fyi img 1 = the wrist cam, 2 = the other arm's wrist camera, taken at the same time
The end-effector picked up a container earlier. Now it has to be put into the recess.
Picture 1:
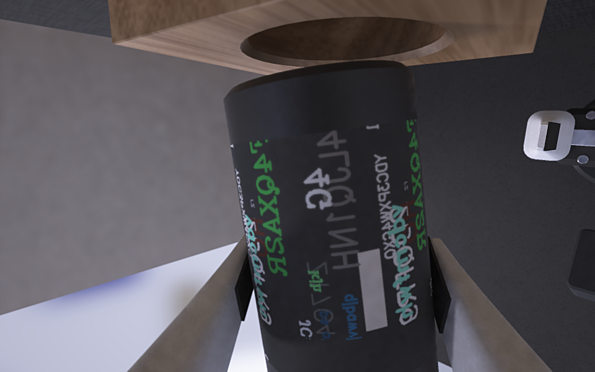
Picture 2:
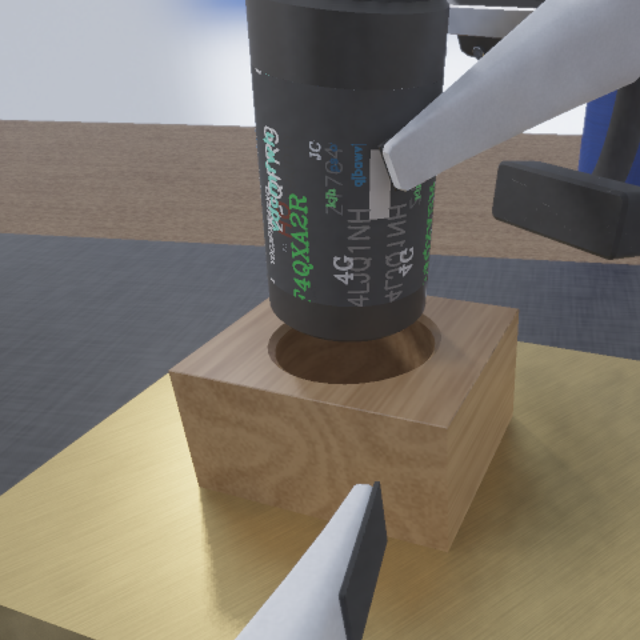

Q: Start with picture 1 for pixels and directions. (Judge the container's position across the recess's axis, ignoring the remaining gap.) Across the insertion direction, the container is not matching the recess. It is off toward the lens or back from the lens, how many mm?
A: Toward the lens, 3.5 mm.
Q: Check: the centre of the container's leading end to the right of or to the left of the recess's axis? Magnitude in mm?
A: 7.1 mm left
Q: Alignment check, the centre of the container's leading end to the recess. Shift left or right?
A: right
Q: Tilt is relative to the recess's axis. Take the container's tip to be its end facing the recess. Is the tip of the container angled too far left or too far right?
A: Too far left
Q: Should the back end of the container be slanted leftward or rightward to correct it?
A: It should be slanted leftward.
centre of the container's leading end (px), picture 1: (315, 82)
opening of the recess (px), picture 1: (342, 49)
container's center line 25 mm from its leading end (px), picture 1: (327, 176)
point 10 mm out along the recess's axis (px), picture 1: (342, 88)
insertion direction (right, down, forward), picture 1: [-0.01, -0.99, -0.16]
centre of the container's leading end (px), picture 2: (348, 303)
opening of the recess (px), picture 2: (355, 338)
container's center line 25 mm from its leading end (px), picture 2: (348, 229)
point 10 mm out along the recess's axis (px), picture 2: (352, 309)
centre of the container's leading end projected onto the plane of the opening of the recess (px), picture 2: (351, 327)
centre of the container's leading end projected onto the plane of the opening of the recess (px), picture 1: (315, 47)
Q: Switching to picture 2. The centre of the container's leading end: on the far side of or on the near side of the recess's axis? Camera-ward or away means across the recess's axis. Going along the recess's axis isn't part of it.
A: far side
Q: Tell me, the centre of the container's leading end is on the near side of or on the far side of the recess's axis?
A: far side
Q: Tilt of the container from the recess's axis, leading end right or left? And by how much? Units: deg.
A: 4° left
